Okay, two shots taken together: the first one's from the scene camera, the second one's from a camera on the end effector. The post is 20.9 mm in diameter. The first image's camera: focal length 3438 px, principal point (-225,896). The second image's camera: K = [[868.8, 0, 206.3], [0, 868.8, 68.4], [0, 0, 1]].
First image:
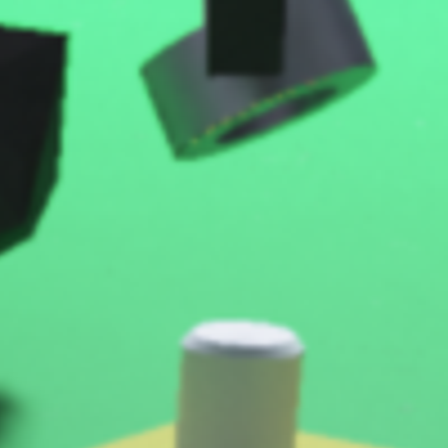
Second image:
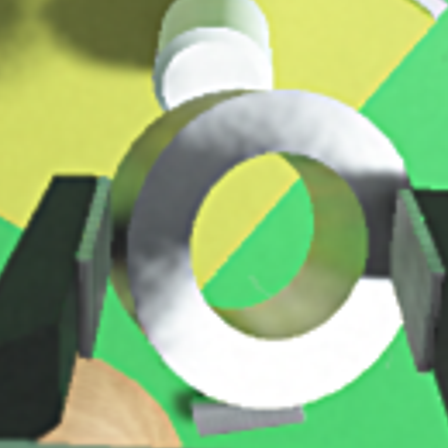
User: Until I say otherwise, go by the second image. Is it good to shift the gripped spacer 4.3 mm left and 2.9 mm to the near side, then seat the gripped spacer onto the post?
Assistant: Not yet. Tilt the gripped spacer's tail end 18° left and 26° to the far side, pivoting on its leading end. Then make that move, and guide it straight on.
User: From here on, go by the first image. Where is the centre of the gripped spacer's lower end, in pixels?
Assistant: (276,115)
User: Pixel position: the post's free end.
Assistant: (243,333)
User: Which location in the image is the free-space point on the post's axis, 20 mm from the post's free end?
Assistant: (253,216)
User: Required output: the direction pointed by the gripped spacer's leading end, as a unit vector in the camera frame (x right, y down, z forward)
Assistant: [0.38, 0.93, 0.01]
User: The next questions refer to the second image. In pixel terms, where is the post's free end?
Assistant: (212,87)
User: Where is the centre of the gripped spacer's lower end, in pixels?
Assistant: (237,225)
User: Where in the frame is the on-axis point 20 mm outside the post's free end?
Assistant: (209,146)
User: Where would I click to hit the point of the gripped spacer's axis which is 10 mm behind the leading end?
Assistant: (263,238)
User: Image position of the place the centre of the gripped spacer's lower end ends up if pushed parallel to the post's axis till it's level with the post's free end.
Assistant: (236,102)
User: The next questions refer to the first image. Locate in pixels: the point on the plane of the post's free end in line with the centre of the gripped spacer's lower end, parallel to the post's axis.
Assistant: (259,328)
